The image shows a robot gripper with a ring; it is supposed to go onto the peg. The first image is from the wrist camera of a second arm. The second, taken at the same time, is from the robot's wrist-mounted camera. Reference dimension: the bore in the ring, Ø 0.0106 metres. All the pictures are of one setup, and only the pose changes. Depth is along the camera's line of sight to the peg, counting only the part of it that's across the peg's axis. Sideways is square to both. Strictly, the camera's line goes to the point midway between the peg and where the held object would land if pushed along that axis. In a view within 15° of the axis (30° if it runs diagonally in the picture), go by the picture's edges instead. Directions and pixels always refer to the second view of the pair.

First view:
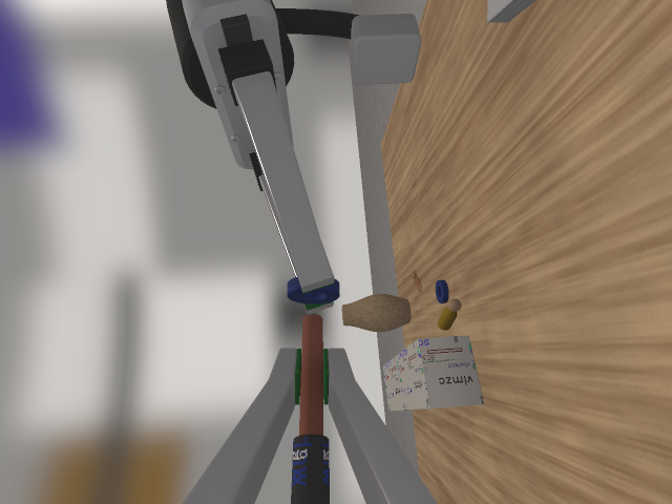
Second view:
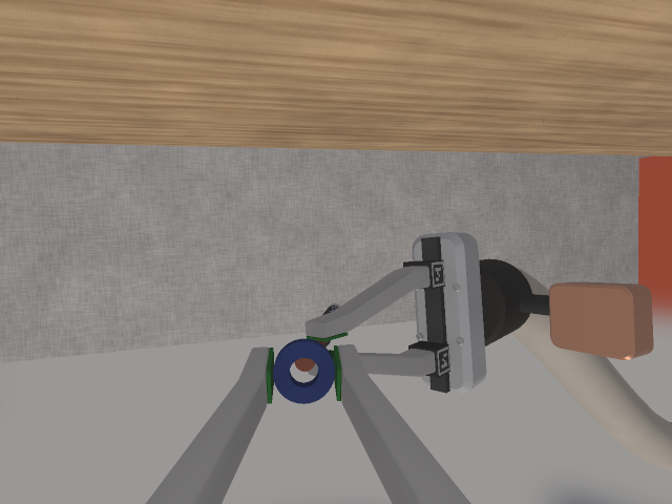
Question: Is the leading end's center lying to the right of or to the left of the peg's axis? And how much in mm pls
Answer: right, 1.2 mm

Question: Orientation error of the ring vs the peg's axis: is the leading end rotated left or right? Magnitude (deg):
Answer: left, 9°
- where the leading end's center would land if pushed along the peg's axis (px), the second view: (308, 361)

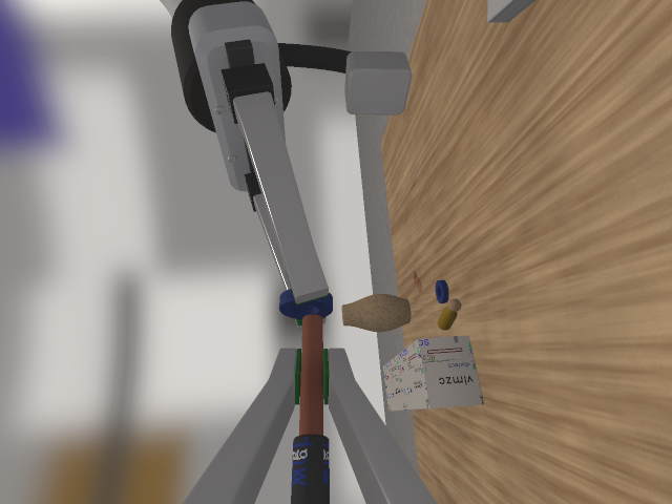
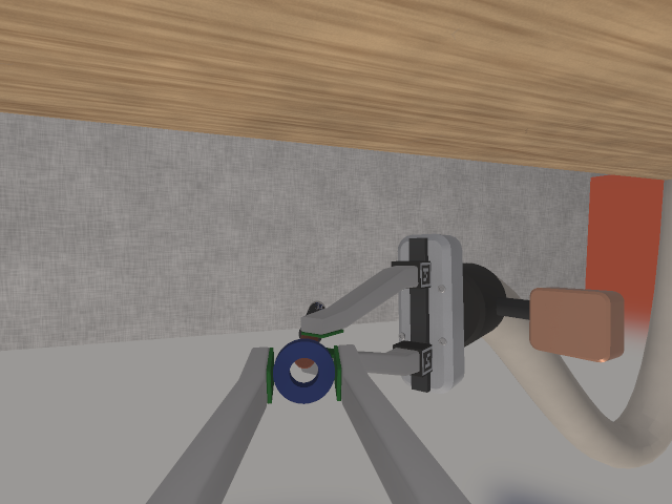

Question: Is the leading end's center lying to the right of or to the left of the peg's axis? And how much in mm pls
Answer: right, 0.8 mm

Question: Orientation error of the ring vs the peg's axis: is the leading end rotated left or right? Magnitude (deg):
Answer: left, 4°
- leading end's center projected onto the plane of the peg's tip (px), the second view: (304, 365)

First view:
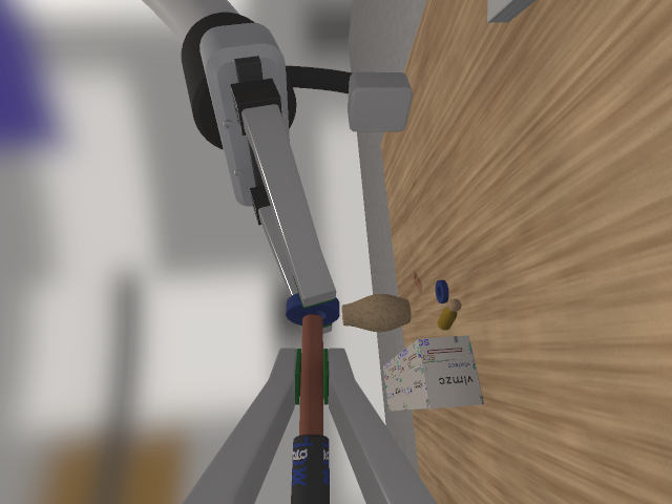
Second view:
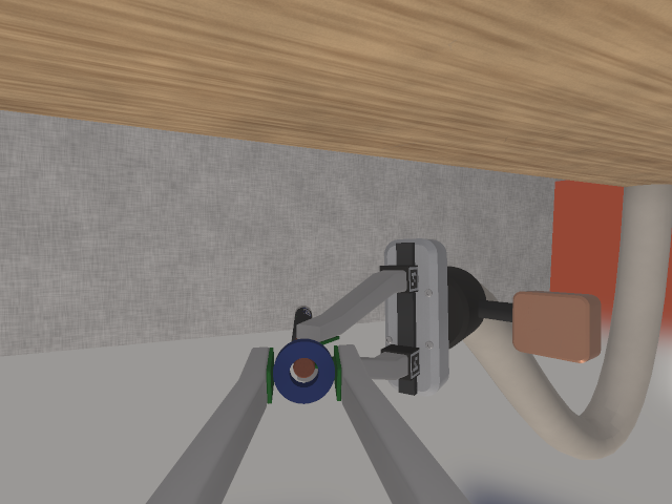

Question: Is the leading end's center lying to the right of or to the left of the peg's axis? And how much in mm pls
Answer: 0.0 mm

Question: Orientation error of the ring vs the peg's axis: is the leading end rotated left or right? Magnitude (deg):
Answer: 0°
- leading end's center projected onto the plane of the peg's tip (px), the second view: (304, 367)

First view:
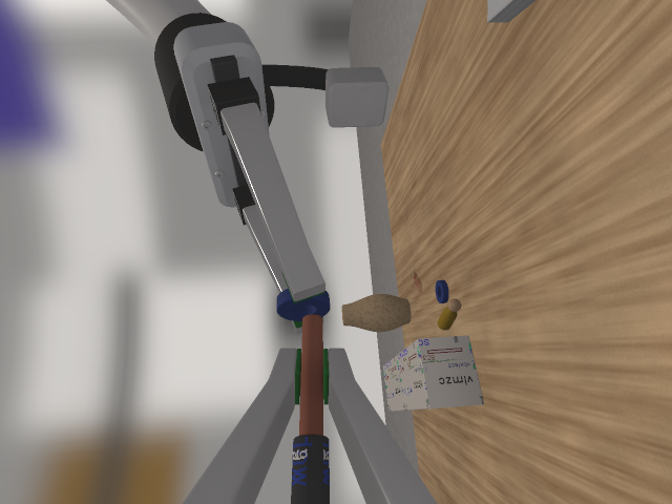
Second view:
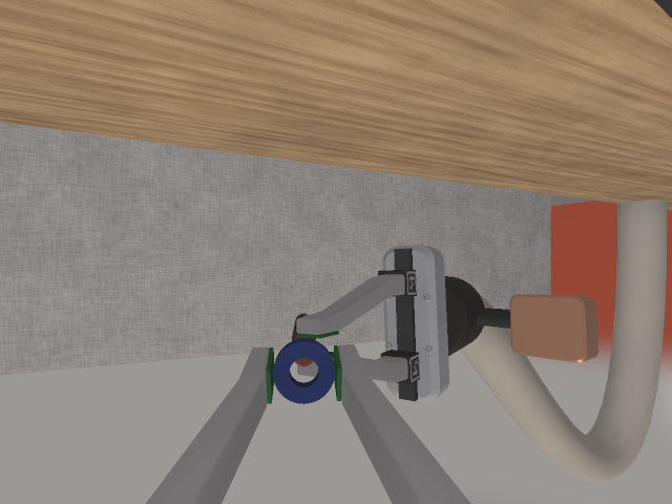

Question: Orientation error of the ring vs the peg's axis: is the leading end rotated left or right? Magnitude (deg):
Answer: 0°
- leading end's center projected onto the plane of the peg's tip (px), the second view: (304, 366)

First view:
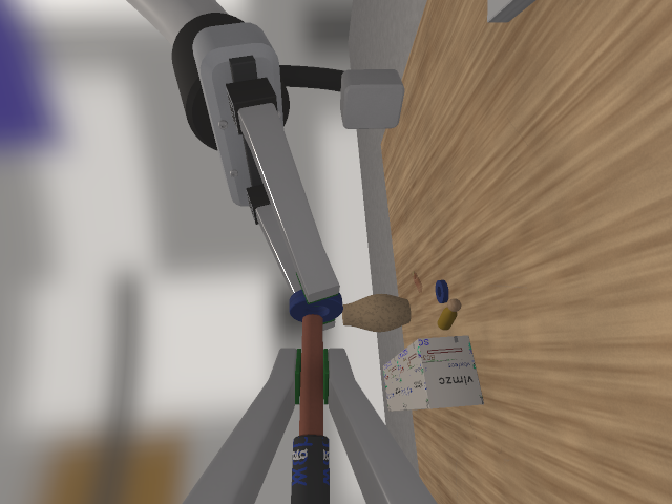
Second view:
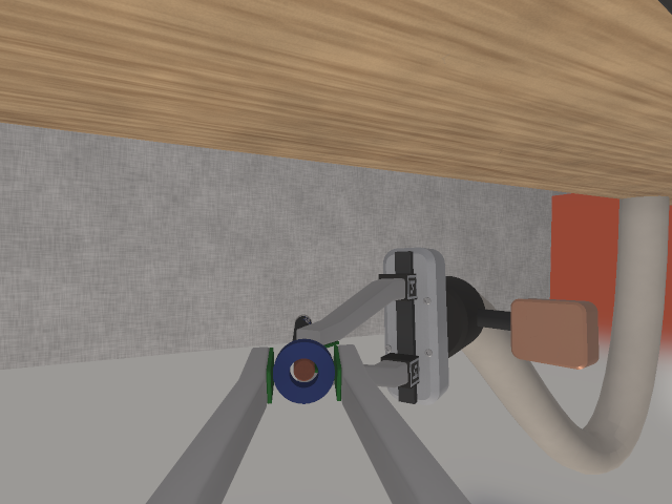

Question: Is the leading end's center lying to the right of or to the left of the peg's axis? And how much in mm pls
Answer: 0.0 mm

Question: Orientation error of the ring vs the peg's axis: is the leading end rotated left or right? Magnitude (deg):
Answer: right, 2°
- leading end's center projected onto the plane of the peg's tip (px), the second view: (304, 366)
